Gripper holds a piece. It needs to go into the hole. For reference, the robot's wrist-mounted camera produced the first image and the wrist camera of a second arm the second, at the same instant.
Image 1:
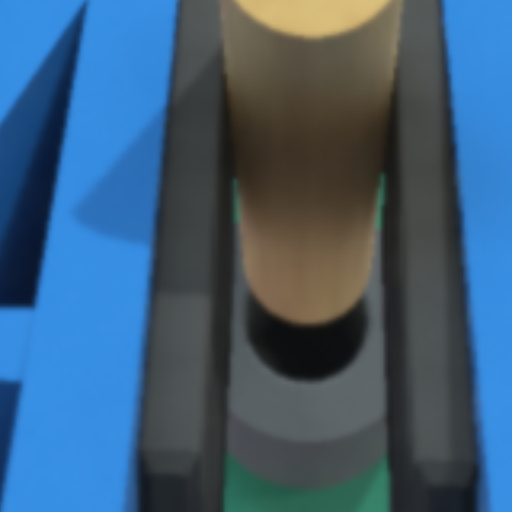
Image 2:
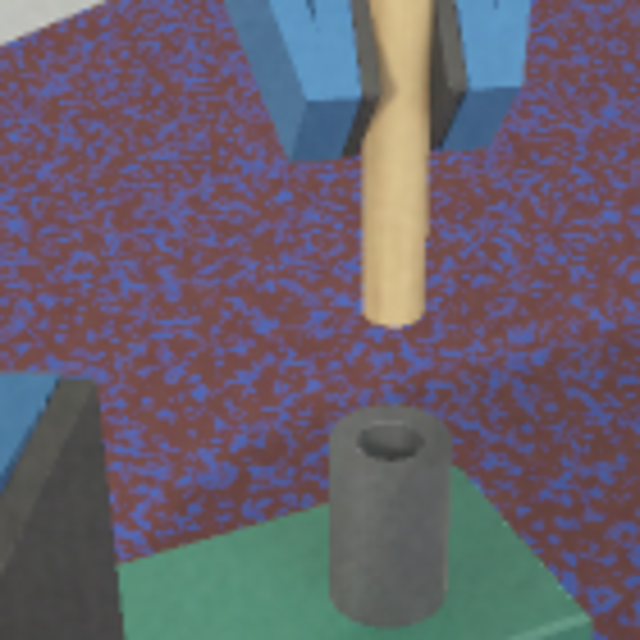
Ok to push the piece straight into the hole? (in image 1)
Yes. It's lined up and straight, so guide it straight in.
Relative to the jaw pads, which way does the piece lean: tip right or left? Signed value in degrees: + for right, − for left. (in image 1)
0
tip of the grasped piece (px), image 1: (307,258)
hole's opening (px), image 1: (306,319)
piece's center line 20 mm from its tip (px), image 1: (308,125)
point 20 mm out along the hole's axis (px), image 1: (307,213)
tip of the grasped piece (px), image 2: (393,309)
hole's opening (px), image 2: (390,440)
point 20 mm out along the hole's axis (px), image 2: (395,225)
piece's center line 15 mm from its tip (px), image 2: (396,139)
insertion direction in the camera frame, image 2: [-0.03, 0.88, 0.47]
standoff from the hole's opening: 12.4 mm
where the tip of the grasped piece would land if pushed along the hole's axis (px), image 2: (390,440)
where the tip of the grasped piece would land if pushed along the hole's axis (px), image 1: (306,319)
